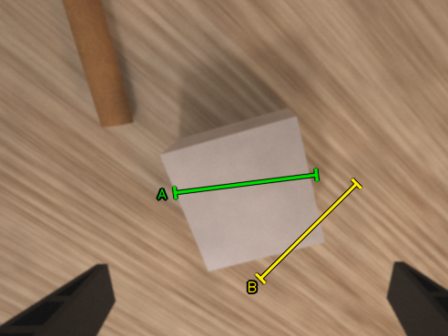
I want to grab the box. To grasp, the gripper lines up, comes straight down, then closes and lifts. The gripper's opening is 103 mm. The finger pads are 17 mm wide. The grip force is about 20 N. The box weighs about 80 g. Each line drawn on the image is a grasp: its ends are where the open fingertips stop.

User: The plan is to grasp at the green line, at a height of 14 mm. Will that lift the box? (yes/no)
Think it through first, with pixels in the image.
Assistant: Open fingertips: (175, 192) and (316, 174)
Way in: clear.
The fingers overlap it by 33 mm from their tips.
Width at the pads: 84 mm
Once gripped, the pads press on it about 5° from head-on.
Weight: about 80 g
Center of mass: (248, 188), 1 mm horizontally from the middle of where it's gripped
The pads can hold that.
Answer: yes
